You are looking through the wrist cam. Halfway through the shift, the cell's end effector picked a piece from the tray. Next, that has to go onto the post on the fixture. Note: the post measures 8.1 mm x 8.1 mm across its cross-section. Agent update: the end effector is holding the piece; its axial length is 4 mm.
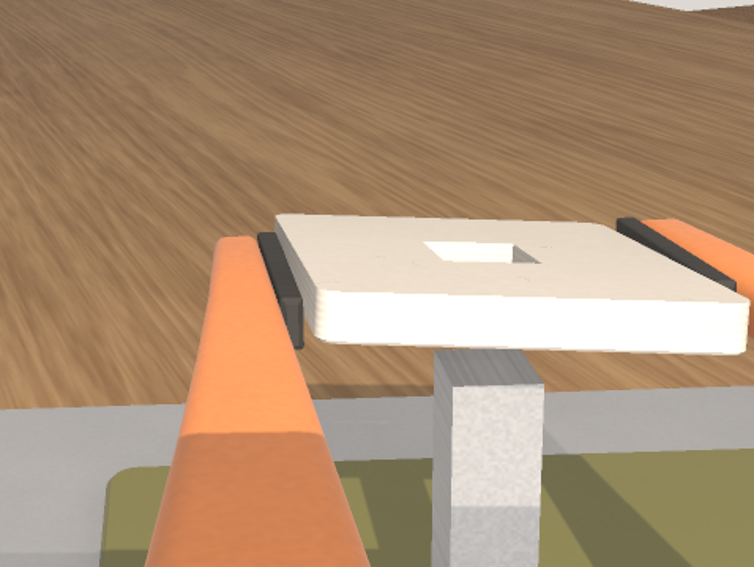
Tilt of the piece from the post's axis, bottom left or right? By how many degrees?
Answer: 2 degrees left
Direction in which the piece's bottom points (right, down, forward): [-0.03, 0.99, 0.11]
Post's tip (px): (487, 366)
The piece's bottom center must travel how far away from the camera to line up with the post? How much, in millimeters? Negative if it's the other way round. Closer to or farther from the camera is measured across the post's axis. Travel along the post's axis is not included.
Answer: +1.0
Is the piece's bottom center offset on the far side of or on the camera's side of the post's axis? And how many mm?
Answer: 1.0 mm to the camera's side
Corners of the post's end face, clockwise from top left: (433, 350), (519, 347), (544, 383), (452, 386)
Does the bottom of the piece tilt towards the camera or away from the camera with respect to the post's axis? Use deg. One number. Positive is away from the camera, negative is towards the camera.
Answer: -8
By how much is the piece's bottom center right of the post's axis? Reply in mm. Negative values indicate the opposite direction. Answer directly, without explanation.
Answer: -1.0
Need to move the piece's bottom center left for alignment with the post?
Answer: No
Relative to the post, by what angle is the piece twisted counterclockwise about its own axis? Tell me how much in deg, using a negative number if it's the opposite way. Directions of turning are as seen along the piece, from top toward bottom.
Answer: +1
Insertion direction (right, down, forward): [0.05, 0.97, 0.24]
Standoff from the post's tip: 7.1 mm
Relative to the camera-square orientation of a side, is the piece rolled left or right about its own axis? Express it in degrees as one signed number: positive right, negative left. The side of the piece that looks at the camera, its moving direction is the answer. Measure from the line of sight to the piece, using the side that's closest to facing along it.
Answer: +16
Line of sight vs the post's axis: 66 degrees
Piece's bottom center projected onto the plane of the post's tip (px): (475, 370)
